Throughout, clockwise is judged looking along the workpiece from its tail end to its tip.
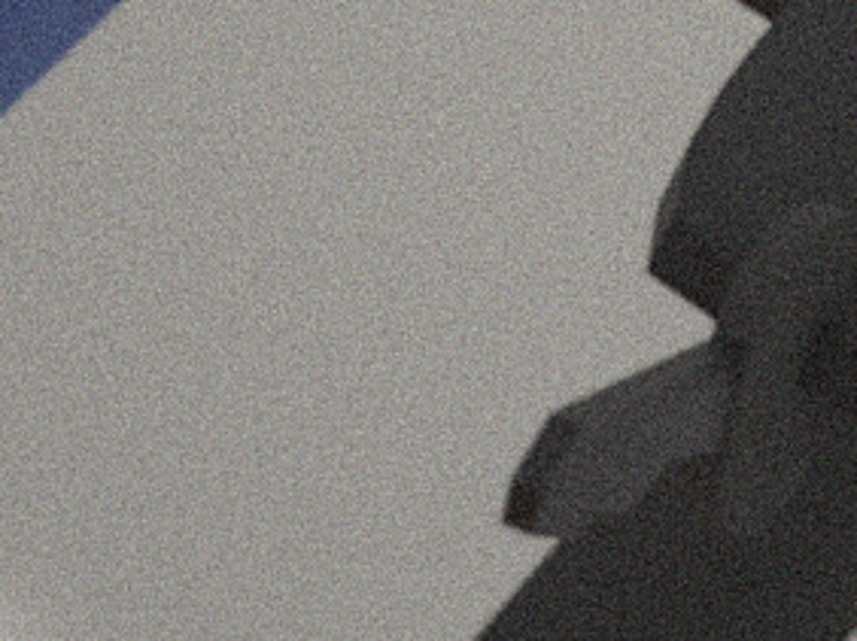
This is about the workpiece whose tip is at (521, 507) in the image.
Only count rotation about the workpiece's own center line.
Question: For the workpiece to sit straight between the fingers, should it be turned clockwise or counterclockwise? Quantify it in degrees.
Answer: counterclockwise, 15°
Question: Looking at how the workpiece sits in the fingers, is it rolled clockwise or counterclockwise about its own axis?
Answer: clockwise
